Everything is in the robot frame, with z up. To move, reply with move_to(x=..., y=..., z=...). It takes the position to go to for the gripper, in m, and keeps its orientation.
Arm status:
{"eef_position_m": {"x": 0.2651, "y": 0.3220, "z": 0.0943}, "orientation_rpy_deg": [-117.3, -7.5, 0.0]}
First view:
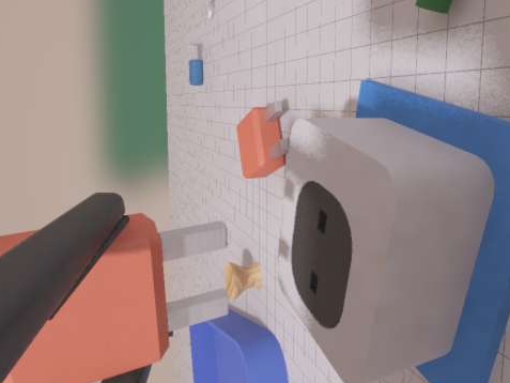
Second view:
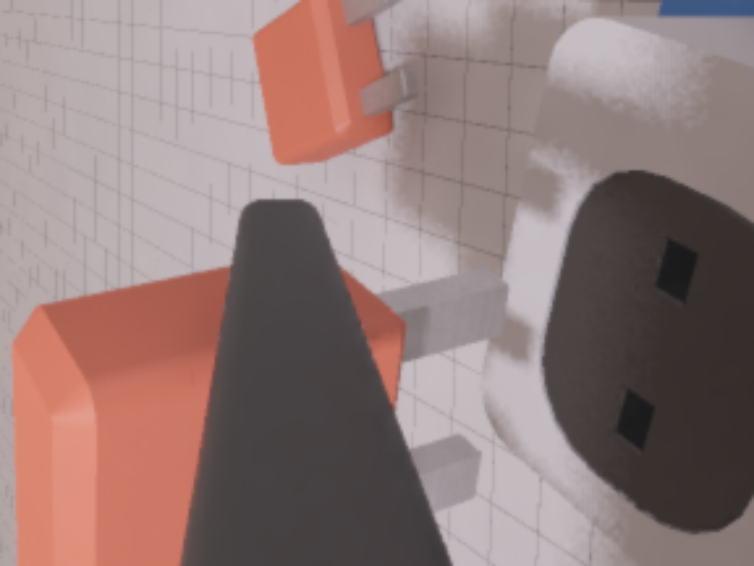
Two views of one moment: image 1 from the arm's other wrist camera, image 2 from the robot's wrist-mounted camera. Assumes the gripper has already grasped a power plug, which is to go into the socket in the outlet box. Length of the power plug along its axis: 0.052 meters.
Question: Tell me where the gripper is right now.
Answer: {"x": 0.2651, "y": 0.3220, "z": 0.0943}
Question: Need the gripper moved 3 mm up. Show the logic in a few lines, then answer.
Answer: Now at {"x": 0.2651, "y": 0.3220, "z": 0.0943}
Move by {"x": 0.0000, "y": 0.0000, "z": 0.0030}
x: 0.2651 + 0.0000 = 0.2651
y: 0.3220 + 0.0000 = 0.3220
z: 0.0943 + 0.0030 = 0.0973
Answer: move_to(x=0.2651, y=0.3220, z=0.0973)
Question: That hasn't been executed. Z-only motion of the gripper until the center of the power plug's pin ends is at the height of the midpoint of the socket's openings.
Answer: move_to(x=0.2651, y=0.3220, z=0.0646)
